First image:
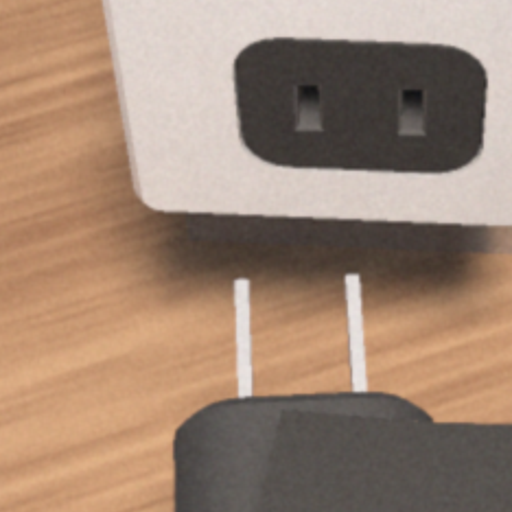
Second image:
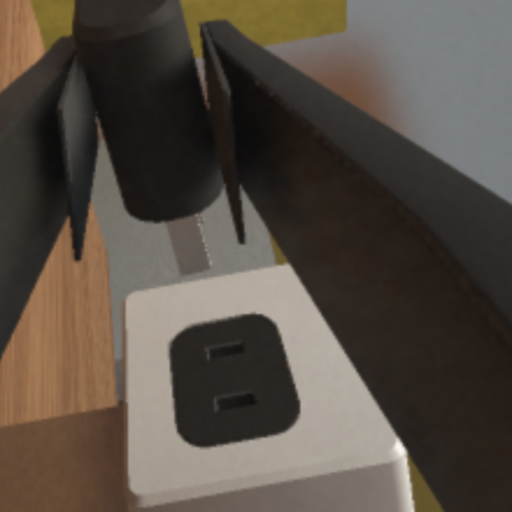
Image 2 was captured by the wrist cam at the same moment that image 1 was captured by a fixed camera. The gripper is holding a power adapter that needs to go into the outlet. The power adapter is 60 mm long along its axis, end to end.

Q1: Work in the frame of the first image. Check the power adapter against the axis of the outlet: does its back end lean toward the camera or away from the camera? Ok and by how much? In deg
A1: 4° away
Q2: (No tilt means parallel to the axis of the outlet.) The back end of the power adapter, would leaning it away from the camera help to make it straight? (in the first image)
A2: No
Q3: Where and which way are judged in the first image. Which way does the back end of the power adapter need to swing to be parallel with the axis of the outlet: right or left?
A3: Left
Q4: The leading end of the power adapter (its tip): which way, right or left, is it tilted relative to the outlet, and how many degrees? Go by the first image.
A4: Left, 7°
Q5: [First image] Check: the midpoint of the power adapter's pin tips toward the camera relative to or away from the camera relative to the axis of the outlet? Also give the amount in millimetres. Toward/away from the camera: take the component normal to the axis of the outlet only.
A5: 3.5 mm away
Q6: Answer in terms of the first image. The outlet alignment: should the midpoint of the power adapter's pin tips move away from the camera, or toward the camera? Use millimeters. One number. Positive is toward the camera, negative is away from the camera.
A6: 3.5
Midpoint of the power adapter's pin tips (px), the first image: (297, 289)
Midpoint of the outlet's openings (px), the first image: (360, 110)
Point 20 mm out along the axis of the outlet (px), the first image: (349, 240)
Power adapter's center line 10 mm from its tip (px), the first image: (301, 364)
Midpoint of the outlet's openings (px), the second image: (230, 373)
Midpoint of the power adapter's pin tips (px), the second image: (192, 247)
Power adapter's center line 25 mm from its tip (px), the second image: (165, 147)
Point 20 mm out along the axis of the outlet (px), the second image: (214, 286)
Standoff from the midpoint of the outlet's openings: 25.2 mm
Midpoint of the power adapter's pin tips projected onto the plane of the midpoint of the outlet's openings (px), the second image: (211, 354)
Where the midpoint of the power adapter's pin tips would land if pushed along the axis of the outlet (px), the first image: (313, 124)
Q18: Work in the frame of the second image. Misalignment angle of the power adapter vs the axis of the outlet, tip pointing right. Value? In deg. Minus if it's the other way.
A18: 4
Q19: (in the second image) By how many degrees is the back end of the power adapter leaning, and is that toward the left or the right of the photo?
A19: 4°, toward the left.
